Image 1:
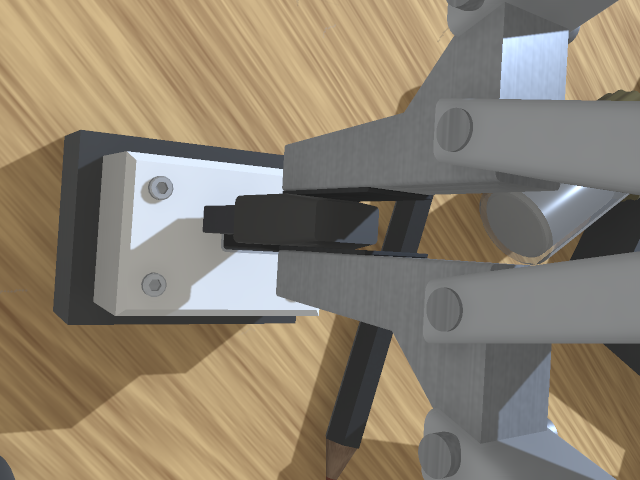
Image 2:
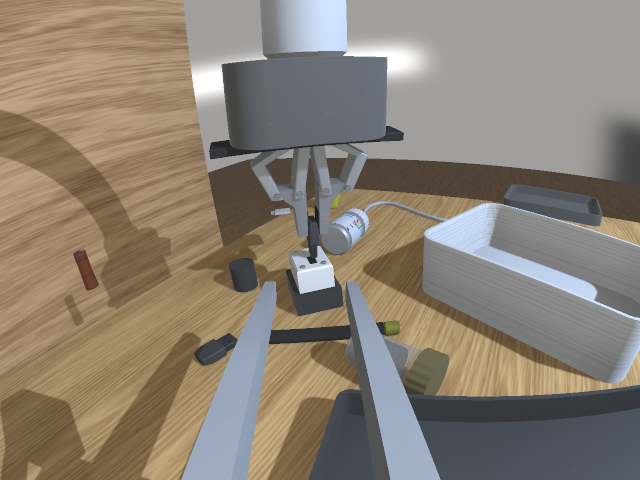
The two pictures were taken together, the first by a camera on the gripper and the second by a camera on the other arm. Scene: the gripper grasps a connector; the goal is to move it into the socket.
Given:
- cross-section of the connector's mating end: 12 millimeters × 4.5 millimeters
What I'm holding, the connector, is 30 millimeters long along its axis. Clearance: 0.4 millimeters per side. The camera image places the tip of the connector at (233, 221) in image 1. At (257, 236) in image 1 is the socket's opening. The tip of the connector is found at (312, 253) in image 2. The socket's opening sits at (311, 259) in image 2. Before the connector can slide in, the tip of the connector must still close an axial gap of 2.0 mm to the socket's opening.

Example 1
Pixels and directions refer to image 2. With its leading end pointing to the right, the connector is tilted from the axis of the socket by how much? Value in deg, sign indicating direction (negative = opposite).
-4
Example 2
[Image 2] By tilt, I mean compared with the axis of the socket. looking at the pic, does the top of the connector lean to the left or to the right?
right
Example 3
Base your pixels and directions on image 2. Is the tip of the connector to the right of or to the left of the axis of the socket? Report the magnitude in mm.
right, 1.3 mm
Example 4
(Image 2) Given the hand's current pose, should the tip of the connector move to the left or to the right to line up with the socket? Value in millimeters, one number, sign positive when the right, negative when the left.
-1.3
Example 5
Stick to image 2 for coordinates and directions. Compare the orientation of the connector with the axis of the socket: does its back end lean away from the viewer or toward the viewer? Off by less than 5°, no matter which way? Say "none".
toward
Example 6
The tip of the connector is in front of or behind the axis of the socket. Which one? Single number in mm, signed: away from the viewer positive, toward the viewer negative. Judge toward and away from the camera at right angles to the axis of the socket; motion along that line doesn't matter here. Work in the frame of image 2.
6.0
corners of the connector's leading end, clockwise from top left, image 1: (203, 205), (263, 211), (261, 236), (201, 232)
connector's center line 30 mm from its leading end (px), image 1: (347, 222)
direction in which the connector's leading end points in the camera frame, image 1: [-0.62, -0.03, 0.78]
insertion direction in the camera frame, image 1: [-0.49, -0.06, 0.87]
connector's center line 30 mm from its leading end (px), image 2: (311, 219)
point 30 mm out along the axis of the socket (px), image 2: (307, 222)
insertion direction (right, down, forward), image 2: [0.11, 0.91, 0.40]
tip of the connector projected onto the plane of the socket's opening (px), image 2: (313, 256)
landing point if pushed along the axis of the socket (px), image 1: (229, 221)
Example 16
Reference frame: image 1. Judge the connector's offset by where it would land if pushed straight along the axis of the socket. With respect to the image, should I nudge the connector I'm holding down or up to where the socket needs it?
down
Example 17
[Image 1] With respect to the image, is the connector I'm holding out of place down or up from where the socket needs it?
up
